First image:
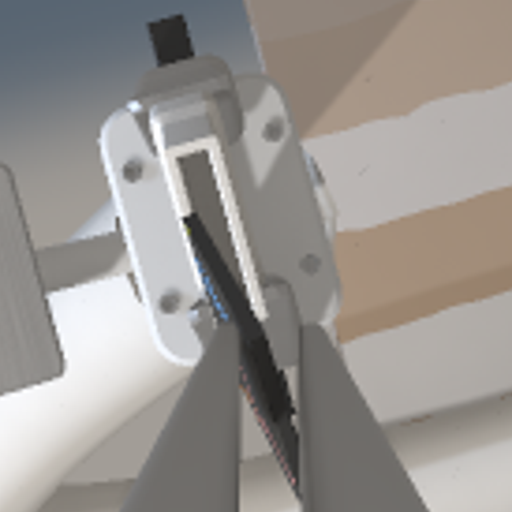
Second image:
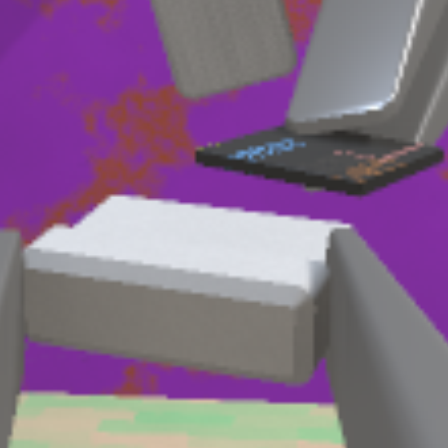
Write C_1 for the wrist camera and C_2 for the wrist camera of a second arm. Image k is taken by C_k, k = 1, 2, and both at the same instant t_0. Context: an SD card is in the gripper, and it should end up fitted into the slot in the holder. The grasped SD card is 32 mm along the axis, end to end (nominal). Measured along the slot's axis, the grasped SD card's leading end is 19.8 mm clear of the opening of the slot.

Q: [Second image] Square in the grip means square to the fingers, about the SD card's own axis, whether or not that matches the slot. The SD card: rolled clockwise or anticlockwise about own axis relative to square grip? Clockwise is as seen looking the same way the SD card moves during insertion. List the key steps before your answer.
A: Across its leading end, its midline runs from (274, 180) to (276, 164)
Square in the fingers, that would run from (276, 180) to (274, 164)
So it's rolled about 15° anticlockwise
=> Anticlockwise
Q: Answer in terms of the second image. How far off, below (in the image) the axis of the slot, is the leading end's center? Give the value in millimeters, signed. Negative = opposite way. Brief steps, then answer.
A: Leading end at (275, 172), slot at (227, 240)
Gap along the axis ≈ 19.8 mm
Pushed straight in, it lands at (228, 223)
Its miss has a component of 17.3 px toward the top of the picture
Scale that way ≈ 7.95 px/mm
Offset = 17.3 / 7.95 = 2.2 mm
=> -2.2
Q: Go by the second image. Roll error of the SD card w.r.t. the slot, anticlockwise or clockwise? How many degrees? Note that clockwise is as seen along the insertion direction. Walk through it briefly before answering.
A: Across its leading end, its midline runs from (274, 180) to (276, 164)
Matched to the slot, that would run from (274, 180) to (275, 164)
So it's rolled about 2° anticlockwise
=> 2 degrees anticlockwise
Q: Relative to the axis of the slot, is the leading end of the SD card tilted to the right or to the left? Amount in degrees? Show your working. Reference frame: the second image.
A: Leading end at (275, 172)
30 mm back along its center line: (361, 143)
If it were straight, that would be at (331, 111)
The difference has a component of 32.9 px to the right
At about 6.63 px/mm, that's 32.9 / 6.63 = 5.0 mm
Its tail end leans asin(5.0 / 30) = 10° that way, so its leading end points to the left
=> 10 degrees left
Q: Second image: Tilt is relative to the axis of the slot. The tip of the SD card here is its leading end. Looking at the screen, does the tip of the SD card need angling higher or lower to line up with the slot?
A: Lower
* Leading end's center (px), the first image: (212, 289)
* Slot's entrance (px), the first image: (216, 235)
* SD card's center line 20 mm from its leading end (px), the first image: (254, 366)
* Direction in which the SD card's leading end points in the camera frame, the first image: [-0.27, -0.41, 0.87]
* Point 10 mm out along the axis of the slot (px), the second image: (251, 212)
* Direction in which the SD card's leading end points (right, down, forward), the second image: [-0.50, 0.09, -0.86]
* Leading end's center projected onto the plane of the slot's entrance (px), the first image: (202, 240)
